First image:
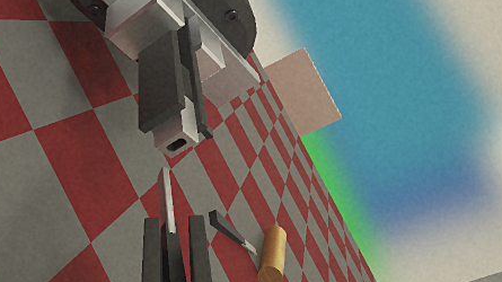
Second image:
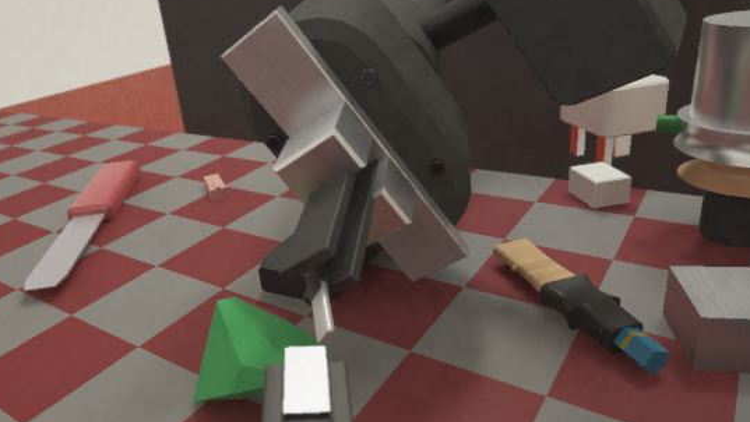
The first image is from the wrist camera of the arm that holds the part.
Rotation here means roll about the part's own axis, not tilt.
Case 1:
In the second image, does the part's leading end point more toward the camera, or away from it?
Toward
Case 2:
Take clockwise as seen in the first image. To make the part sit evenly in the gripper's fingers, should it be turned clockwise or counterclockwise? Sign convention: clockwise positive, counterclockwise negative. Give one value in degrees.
-19.7
